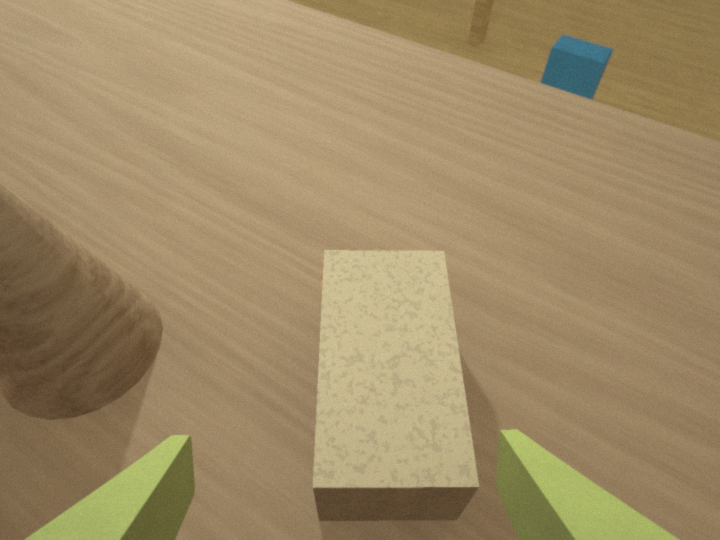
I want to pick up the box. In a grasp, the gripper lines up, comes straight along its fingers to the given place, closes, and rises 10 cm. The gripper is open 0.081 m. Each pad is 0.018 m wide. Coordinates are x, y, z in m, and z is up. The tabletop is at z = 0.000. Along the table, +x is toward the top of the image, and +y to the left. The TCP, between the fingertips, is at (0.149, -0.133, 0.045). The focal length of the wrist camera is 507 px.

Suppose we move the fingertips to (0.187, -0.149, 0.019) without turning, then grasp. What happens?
It's held firmly, and lifts cleanly.
